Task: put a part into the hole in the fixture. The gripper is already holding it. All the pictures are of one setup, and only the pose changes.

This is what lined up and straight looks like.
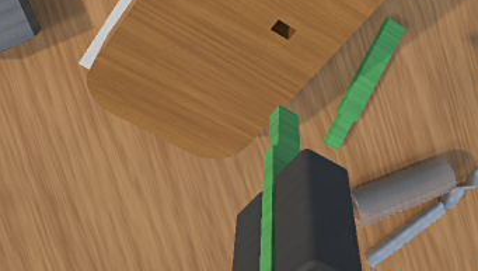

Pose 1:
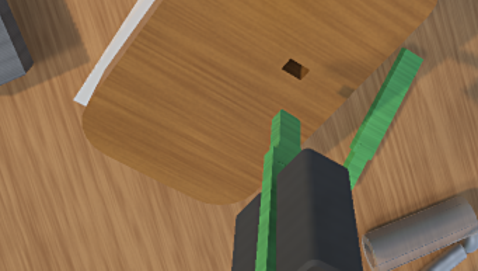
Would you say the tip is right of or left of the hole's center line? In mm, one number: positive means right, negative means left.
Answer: -2.2
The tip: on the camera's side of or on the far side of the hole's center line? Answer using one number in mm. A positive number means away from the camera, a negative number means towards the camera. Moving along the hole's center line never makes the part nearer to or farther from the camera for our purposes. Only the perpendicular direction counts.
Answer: -0.7
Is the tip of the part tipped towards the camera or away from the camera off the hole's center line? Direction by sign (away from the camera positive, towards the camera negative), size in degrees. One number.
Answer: 2.6
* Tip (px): [286, 117]
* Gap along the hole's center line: 16.0 mm
